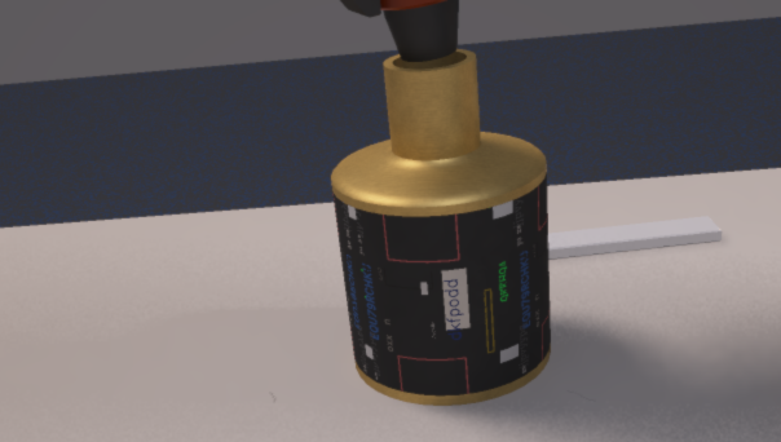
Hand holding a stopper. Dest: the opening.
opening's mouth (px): (429, 59)
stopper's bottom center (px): (429, 52)
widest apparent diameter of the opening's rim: 75 px
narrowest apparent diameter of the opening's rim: 17 px
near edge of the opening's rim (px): (430, 68)
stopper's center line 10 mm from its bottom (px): (423, 21)
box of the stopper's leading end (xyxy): [401, 43, 457, 62]
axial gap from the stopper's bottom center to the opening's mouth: 2.1 mm
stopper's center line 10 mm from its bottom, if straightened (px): (426, 20)
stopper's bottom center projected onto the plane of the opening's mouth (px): (429, 59)
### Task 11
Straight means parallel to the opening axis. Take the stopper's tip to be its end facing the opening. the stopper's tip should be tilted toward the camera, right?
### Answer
yes
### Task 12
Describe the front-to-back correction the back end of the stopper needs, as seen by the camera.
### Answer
Leaning away from the camera
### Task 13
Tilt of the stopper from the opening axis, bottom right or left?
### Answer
right
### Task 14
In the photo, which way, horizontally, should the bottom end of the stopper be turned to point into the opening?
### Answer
Left
